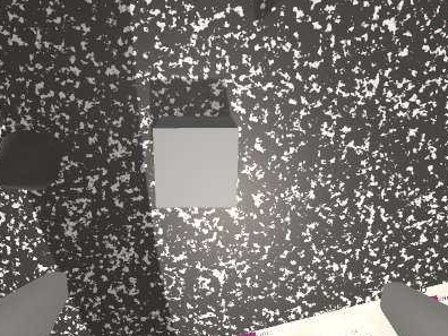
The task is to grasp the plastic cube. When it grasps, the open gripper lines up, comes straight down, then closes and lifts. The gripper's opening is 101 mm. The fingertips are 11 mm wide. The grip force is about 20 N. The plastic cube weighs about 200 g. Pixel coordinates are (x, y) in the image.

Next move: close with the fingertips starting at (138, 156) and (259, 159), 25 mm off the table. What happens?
It's held firmly, and lifts cleanly.
